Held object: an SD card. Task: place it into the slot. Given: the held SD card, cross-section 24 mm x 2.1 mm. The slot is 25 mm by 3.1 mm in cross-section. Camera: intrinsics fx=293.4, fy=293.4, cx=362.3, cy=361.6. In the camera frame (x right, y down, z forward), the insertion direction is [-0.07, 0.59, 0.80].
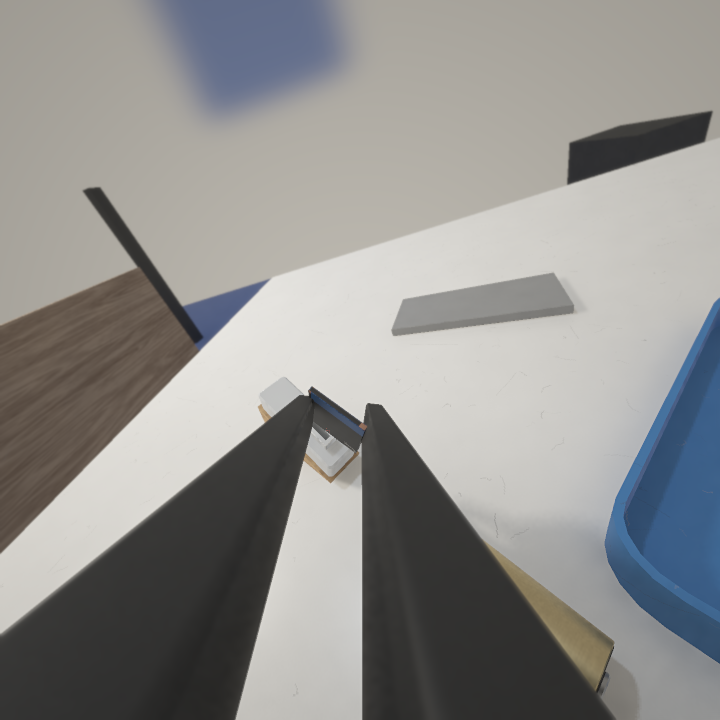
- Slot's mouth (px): (311, 422)
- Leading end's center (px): (334, 434)
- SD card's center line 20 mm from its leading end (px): (336, 419)
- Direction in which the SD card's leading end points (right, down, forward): [-0.11, 0.50, 0.86]
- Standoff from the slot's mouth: 21.9 mm
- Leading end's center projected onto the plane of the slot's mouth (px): (334, 452)
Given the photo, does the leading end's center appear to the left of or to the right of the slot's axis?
Right
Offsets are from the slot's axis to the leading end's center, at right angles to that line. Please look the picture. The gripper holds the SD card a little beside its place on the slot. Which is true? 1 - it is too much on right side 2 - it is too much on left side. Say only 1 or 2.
1
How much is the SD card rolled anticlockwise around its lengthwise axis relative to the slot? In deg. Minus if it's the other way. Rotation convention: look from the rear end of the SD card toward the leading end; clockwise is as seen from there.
8
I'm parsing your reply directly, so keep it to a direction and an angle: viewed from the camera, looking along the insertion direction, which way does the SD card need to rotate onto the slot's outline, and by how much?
clockwise 8°
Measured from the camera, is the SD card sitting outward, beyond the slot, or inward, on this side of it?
Inward
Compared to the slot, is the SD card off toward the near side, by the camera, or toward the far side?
Toward the near side, 17.5 mm.
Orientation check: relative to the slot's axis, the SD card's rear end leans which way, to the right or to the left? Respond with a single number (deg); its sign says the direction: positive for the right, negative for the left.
1
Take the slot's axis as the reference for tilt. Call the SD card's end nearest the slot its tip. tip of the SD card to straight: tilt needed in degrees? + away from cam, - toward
-7°
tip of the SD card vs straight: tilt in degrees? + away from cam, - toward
+7°
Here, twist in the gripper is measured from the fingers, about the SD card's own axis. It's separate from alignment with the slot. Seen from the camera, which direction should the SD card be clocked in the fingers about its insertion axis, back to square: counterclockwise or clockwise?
counterclockwise
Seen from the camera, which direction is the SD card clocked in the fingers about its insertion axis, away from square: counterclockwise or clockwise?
clockwise
